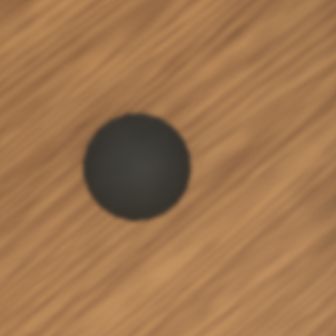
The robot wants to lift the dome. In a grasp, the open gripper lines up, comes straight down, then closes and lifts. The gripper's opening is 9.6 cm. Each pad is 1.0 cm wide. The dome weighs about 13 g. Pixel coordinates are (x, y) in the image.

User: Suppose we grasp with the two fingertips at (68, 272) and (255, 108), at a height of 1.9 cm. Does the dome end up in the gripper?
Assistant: No.
